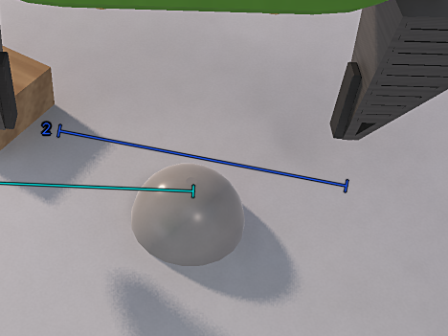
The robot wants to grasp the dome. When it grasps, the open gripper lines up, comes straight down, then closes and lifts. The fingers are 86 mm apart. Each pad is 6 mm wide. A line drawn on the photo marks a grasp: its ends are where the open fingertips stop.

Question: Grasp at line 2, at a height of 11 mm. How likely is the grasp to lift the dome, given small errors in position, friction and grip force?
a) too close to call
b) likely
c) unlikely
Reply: c
